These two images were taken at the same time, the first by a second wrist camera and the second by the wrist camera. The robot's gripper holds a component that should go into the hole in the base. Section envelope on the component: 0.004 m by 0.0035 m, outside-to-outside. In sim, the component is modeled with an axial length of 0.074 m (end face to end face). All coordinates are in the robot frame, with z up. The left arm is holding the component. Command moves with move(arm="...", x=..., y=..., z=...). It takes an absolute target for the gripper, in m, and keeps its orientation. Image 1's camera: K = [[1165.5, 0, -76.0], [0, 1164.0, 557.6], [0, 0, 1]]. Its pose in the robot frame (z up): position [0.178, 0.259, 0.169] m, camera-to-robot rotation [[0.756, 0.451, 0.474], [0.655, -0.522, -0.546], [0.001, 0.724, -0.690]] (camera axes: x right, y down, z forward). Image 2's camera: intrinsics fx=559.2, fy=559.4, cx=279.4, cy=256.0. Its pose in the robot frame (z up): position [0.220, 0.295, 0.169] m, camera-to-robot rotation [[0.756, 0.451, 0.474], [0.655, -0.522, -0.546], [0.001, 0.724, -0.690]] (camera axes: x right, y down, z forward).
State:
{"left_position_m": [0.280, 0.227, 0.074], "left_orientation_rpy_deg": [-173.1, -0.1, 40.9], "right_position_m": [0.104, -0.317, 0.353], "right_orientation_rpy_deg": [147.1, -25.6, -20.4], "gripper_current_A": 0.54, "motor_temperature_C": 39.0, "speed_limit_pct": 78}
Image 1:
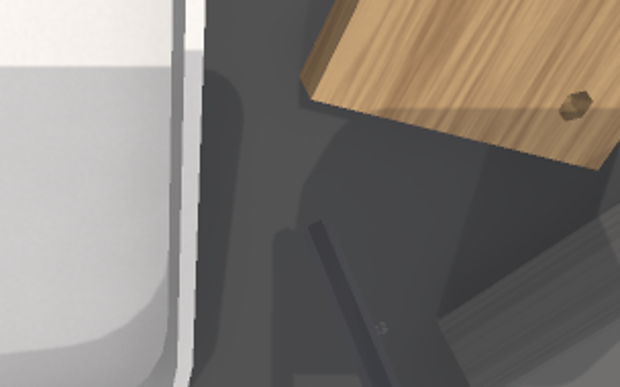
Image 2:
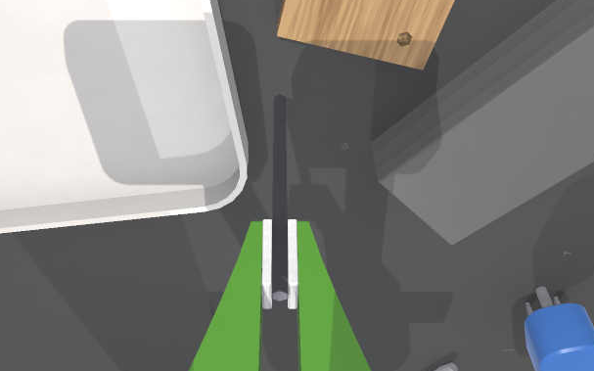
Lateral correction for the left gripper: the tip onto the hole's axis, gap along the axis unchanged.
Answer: move(arm="left", x=0.300, y=0.260, z=0.074)
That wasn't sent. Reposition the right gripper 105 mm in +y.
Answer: move(arm="right", x=0.104, y=-0.212, z=0.353)
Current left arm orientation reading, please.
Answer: [-173.1, -0.1, 40.9]
